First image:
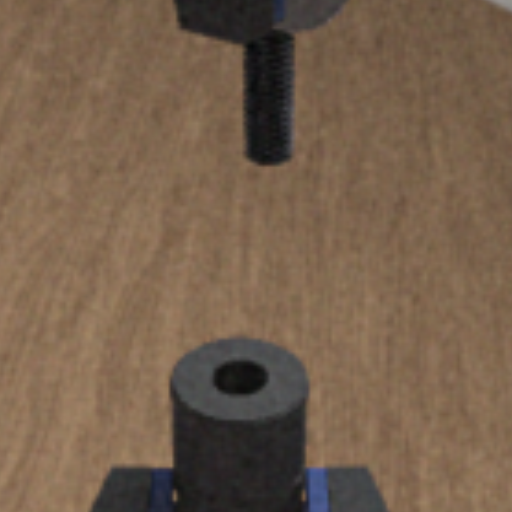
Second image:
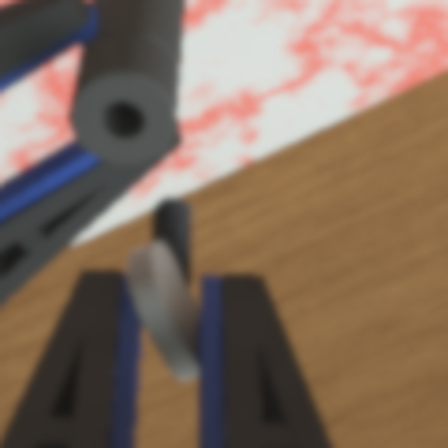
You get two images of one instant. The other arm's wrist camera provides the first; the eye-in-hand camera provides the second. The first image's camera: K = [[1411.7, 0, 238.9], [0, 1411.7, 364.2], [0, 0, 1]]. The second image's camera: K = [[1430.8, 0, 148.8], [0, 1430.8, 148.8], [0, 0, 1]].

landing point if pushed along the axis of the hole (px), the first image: (266, 335)
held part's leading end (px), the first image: (268, 155)
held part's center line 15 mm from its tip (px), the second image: (170, 289)
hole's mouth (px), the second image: (122, 120)
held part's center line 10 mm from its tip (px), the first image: (268, 60)
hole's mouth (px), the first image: (239, 377)
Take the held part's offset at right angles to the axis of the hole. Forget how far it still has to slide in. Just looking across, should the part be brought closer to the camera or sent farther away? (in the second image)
farther away
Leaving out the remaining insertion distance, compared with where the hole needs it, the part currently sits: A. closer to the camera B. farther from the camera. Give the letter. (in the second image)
A
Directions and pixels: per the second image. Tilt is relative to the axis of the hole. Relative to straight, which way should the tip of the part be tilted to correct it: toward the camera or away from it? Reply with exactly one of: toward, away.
toward
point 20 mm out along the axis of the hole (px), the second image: (109, 209)
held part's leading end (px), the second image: (172, 212)
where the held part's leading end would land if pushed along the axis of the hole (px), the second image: (180, 112)
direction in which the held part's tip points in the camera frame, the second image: [0.03, -0.53, 0.85]
